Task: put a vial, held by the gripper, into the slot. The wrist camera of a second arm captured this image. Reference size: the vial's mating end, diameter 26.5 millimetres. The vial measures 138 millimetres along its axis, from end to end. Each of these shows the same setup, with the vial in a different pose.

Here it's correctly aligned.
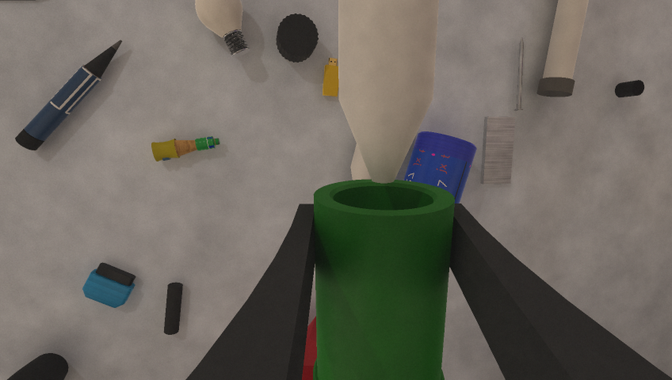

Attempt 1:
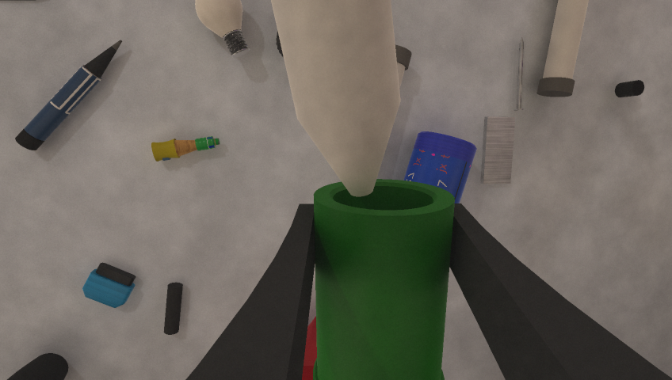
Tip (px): [361, 191]
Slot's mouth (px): [382, 194]
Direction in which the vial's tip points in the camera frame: [0.17, 0.89, 0.42]

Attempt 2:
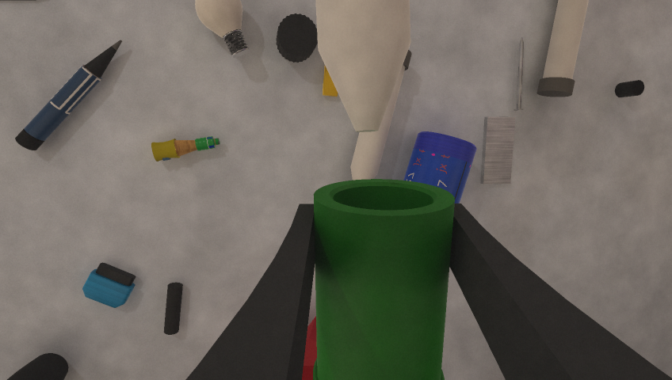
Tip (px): [367, 131]
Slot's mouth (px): [382, 194]
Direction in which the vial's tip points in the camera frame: [0.05, 1.00, 0.08]

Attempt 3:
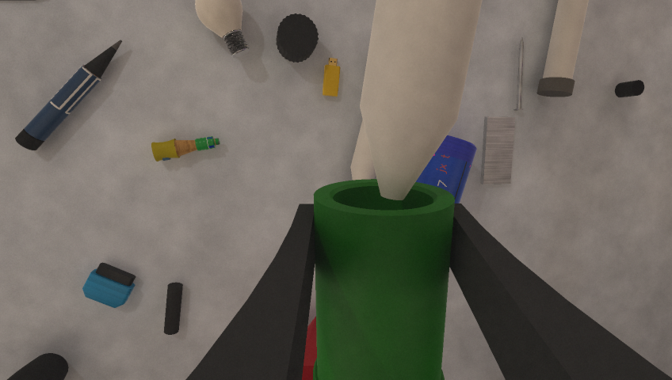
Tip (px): [392, 197]
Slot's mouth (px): [382, 194]
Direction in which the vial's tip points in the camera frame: [-0.15, 0.97, 0.19]

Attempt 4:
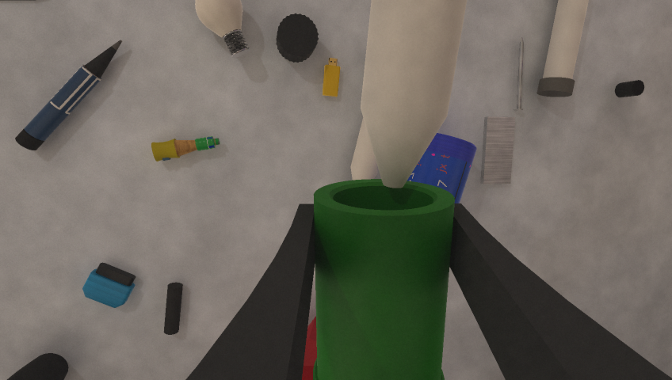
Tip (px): [393, 185]
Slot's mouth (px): [382, 194]
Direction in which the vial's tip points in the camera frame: [-0.08, 0.95, 0.30]
